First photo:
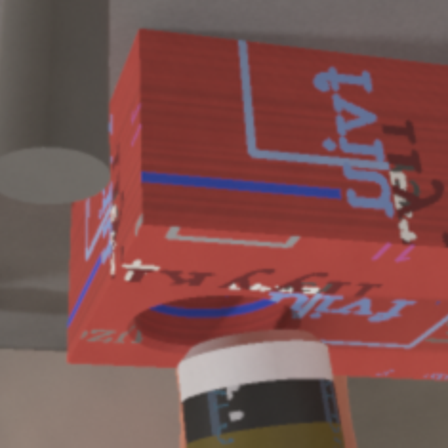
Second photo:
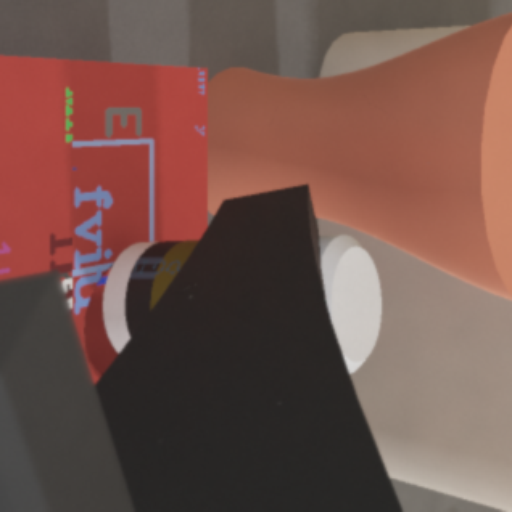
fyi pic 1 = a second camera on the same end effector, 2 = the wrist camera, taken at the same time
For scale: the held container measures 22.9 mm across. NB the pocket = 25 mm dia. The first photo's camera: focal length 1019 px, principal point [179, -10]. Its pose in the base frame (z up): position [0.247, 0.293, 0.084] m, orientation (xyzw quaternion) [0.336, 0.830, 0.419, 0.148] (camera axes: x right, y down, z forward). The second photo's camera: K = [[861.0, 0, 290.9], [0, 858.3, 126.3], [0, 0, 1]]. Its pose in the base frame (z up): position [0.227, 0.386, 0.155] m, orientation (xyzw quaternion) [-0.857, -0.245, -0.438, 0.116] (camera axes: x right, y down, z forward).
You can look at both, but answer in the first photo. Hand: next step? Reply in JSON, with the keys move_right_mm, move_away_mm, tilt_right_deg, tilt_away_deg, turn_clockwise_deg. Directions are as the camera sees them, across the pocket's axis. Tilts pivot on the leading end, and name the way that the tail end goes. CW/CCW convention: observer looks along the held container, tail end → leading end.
{"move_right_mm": -5.5, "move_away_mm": 1.9, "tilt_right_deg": -4, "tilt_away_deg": -8, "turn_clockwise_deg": 0}
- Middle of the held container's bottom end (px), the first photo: [250, 344]
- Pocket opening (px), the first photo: [213, 327]
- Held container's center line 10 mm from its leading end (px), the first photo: [260, 414]
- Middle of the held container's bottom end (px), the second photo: [136, 301]
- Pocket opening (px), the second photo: [136, 319]
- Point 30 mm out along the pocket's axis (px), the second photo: [255, 343]
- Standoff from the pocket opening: 3.6 mm
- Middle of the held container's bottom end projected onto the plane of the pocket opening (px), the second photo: [123, 299]
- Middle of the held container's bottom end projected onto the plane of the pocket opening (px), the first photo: [248, 320]
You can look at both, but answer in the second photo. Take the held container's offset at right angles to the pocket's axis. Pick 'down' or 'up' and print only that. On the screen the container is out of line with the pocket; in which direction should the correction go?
down
